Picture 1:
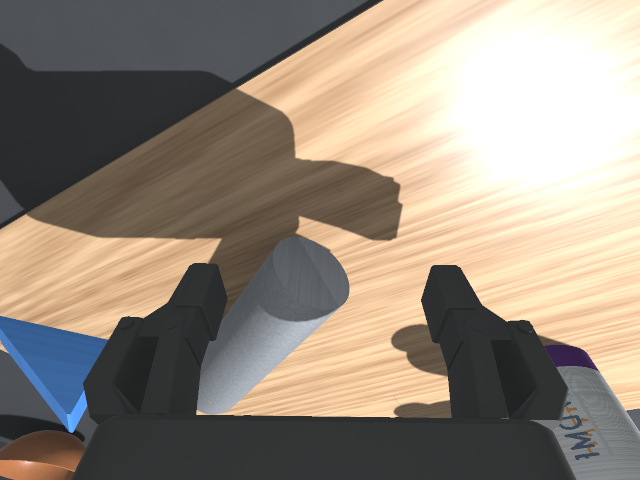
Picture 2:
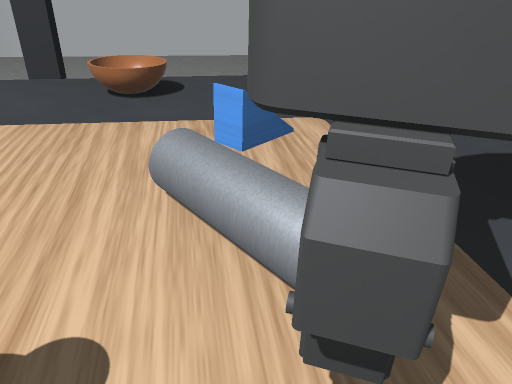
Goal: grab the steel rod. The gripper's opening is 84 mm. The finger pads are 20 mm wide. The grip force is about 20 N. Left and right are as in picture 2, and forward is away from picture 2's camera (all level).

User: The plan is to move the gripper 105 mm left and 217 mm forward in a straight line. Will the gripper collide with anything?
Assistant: Yes
